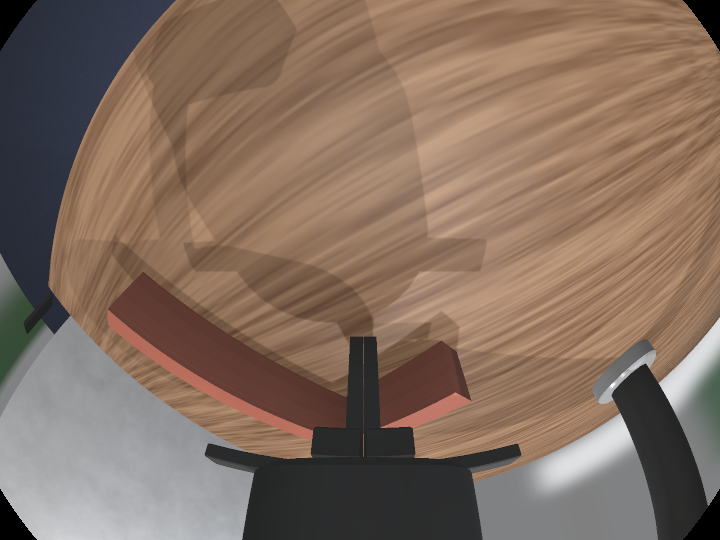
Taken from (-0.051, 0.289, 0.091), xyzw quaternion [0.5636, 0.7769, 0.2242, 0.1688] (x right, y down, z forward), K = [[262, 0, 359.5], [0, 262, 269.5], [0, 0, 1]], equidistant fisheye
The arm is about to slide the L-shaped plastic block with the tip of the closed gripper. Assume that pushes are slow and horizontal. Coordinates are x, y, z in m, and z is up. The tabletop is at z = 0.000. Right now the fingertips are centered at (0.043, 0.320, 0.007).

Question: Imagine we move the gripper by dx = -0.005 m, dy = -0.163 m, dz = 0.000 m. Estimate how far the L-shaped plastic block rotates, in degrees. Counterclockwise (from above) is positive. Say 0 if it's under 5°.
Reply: 0

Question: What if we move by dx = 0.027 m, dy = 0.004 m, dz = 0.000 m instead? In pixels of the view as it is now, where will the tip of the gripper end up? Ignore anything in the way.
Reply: (355, 378)

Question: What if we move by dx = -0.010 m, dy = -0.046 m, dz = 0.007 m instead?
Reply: (269, 321)

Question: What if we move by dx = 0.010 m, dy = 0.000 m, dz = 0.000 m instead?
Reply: (357, 359)

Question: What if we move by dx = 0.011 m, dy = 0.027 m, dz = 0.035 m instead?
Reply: (409, 428)
